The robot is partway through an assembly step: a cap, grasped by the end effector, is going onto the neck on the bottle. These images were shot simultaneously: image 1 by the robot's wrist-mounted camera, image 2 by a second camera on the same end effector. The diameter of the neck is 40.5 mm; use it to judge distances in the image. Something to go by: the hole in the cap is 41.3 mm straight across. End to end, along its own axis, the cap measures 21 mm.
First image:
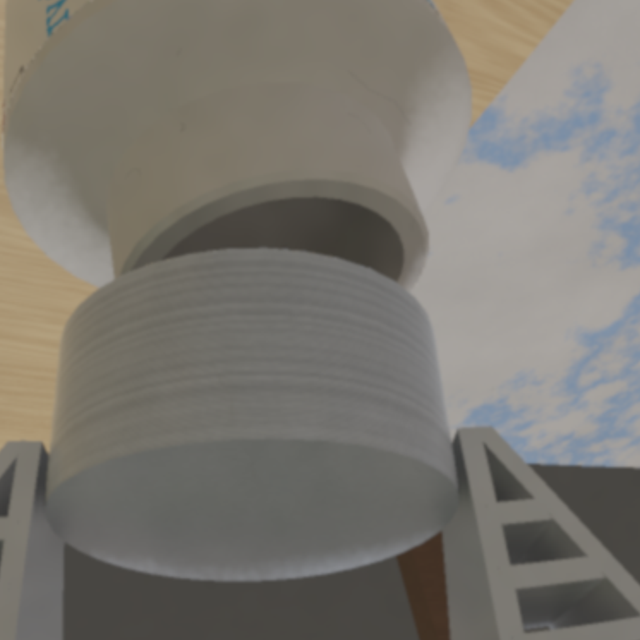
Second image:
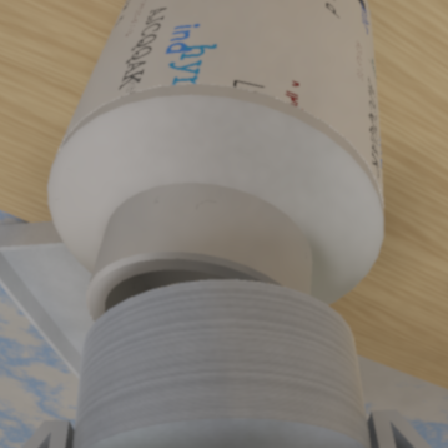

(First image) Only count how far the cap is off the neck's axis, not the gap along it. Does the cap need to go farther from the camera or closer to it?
Closer to the camera, by 2.1 mm.
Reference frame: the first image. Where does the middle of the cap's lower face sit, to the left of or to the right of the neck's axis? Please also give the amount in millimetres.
Left, 5.8 mm
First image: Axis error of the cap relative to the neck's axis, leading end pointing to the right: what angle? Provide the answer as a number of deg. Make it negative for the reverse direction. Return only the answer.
9
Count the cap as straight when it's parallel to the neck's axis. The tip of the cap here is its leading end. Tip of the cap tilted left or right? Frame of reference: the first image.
Right
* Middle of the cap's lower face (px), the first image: [247, 359]
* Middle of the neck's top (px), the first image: [277, 286]
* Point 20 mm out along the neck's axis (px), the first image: [313, 425]
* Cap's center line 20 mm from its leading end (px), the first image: [252, 512]
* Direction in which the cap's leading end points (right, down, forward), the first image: [-0.03, -0.77, 0.63]
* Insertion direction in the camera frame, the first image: [-0.19, -0.74, 0.64]
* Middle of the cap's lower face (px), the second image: [218, 360]
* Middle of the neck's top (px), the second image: [194, 325]
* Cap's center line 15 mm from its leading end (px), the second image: [221, 442]
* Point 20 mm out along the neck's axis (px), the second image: [176, 427]
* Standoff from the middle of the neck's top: 8.1 mm
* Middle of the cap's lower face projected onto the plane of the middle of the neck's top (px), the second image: [224, 320]
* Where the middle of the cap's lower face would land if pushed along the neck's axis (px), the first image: [235, 306]
